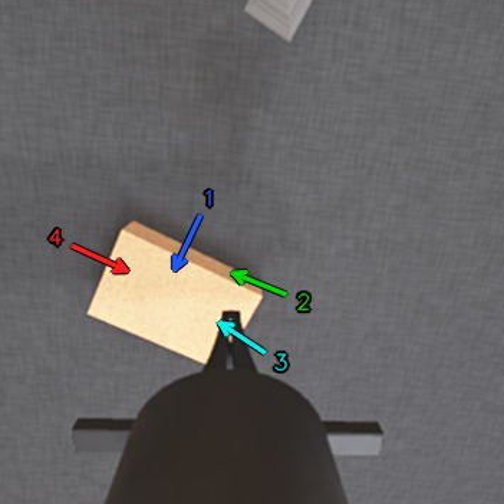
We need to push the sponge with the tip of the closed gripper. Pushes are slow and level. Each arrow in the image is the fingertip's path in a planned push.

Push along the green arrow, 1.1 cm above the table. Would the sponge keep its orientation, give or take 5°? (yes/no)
no
